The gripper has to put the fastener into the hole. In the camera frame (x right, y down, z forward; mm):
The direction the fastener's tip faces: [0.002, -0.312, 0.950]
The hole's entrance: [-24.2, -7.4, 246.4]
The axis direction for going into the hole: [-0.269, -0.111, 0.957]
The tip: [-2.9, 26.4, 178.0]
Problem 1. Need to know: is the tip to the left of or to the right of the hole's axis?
Right
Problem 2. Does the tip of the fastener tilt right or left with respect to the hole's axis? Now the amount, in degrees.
15° right
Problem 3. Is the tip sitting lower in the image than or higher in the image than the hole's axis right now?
Lower
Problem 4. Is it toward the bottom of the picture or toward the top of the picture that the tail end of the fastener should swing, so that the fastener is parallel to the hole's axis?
Up
